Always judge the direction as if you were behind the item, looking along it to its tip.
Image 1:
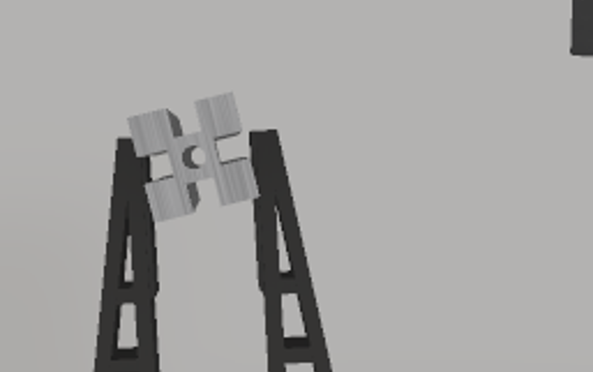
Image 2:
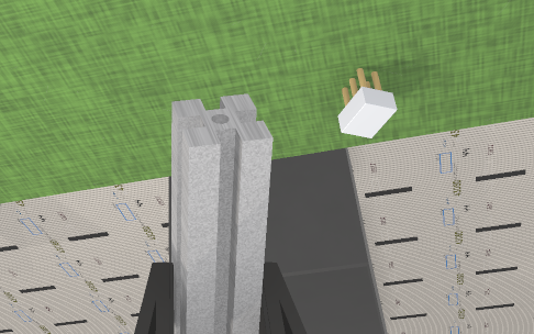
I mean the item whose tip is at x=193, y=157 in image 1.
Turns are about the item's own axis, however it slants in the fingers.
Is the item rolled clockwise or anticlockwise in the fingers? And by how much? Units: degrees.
11° clockwise
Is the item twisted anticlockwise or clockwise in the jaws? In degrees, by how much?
11° clockwise
